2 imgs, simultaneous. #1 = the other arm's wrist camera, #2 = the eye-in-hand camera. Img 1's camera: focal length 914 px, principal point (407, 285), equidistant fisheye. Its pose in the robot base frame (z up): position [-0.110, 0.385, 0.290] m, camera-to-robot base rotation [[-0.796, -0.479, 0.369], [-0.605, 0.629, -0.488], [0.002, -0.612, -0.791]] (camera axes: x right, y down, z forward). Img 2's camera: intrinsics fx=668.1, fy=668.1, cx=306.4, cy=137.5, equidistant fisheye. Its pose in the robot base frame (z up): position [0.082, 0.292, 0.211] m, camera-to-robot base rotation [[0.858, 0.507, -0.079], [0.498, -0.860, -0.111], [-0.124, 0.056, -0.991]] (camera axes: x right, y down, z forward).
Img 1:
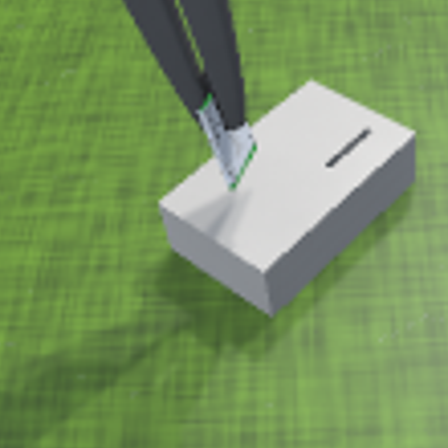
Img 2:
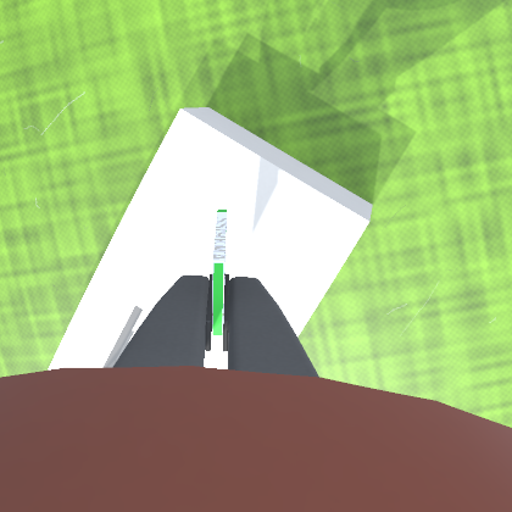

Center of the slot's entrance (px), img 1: (349, 147)
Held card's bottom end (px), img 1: (243, 168)
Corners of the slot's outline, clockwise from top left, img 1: (324, 164), (367, 127), (373, 131), (330, 168)
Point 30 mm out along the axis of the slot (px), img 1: (345, 85)
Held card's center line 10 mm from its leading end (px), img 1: (234, 145)
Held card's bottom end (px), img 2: (221, 260)
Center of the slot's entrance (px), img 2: (121, 344)
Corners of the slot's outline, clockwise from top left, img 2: (135, 304), (145, 311), (107, 381), (98, 375)
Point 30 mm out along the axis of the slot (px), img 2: (71, 389)
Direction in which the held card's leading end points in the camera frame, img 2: [-0.10, -0.18, 0.98]
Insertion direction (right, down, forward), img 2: [0.12, -0.06, 0.99]
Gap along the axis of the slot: 13.4 mm
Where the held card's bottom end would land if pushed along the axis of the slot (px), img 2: (234, 247)
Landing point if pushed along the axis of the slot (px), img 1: (248, 195)
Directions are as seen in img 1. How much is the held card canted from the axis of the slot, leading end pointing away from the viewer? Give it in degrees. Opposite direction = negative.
-11
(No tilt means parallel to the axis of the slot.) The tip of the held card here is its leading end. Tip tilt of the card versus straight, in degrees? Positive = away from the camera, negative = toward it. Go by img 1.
-11°
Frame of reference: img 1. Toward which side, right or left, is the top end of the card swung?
left
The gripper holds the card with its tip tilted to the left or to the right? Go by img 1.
The tip is tilted to the right.
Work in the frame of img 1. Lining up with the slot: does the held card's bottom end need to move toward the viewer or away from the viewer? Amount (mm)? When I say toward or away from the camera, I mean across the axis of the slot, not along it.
17.9 mm away
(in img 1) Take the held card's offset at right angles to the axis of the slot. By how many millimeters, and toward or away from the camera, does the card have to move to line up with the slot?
17.9 mm away from the camera.
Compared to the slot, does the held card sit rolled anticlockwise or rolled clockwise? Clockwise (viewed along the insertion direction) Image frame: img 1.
Anticlockwise
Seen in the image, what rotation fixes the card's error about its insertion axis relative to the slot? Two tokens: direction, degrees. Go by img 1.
clockwise 27
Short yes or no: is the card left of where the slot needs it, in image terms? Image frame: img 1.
Yes
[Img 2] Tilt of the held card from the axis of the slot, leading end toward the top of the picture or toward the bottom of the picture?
Up
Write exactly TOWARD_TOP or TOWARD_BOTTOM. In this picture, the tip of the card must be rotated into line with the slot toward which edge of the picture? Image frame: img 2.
TOWARD_BOTTOM
